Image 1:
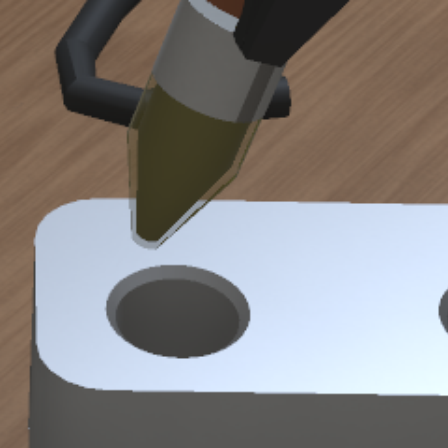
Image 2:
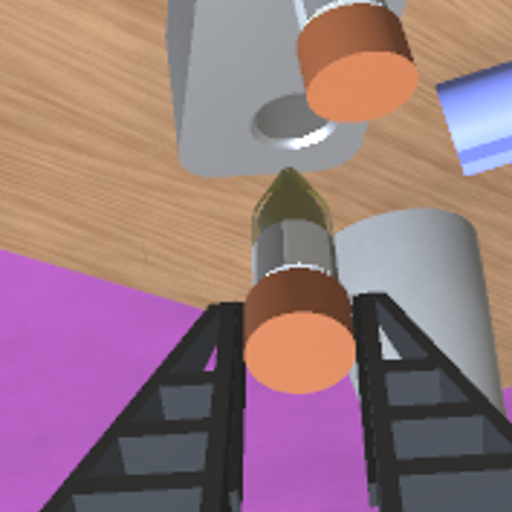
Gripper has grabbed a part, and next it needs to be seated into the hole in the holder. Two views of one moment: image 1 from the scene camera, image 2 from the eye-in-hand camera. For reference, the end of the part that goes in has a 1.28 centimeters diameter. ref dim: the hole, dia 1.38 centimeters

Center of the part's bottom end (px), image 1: (145, 241)
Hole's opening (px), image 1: (178, 310)
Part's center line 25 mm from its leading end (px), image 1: (228, 43)
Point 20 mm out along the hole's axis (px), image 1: (189, 166)
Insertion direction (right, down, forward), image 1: [-0.04, 0.72, 0.69]
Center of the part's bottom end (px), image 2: (288, 174)
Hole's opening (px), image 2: (295, 121)
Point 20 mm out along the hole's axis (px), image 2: (316, 221)
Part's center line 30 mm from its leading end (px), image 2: (297, 302)
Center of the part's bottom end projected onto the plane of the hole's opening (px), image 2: (281, 135)
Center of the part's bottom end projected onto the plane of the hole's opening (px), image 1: (141, 298)
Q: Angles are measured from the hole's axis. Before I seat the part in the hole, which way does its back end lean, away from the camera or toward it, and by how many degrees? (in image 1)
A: Away from the camera, by 11 degrees.
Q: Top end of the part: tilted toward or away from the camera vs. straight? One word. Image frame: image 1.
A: away
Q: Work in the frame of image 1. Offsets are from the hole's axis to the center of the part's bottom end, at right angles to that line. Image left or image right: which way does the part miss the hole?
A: Image left
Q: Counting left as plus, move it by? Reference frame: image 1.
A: -4.2 mm
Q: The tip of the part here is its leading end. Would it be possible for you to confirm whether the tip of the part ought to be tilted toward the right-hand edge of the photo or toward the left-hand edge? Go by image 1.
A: It ought to be tilted toward the right-hand edge.
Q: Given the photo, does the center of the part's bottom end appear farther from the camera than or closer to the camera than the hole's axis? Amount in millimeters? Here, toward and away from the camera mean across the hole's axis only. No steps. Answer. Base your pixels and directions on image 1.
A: Farther, 1.6 mm
